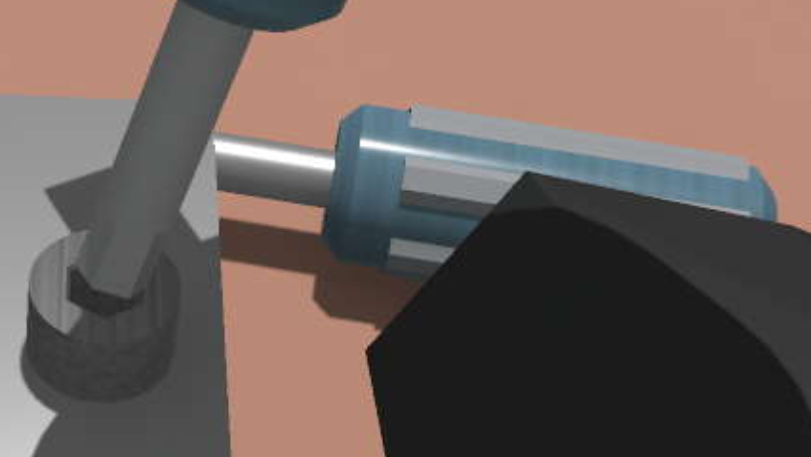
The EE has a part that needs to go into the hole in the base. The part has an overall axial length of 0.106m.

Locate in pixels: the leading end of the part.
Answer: (109, 278)
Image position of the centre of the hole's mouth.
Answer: (105, 284)
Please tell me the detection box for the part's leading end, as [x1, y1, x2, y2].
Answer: [80, 259, 139, 297]
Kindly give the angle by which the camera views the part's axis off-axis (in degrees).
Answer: 59
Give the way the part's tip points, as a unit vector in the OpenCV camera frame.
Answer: [-0.32, 0.83, 0.46]
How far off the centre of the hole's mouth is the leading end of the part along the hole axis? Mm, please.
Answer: 2.4 mm
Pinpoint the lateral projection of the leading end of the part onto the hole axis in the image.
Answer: (106, 271)
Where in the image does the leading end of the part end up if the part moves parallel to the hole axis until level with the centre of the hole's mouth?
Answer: (108, 292)
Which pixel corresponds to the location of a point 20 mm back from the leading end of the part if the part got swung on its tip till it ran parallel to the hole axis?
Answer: (119, 157)
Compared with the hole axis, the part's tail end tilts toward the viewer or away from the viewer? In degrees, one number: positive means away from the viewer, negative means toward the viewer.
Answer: 15
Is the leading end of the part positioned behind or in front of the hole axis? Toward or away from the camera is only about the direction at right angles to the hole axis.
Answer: In front
